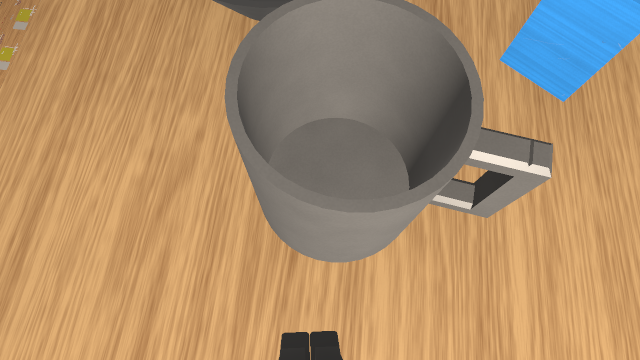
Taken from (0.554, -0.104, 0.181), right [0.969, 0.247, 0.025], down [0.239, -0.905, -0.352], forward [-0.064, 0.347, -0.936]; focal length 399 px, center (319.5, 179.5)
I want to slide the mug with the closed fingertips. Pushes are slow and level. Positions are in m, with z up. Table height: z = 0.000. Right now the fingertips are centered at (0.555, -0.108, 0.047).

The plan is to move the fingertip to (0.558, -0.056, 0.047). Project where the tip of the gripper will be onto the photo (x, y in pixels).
(354, 190)

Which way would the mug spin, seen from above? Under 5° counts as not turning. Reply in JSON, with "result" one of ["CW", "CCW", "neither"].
{"result": "neither"}
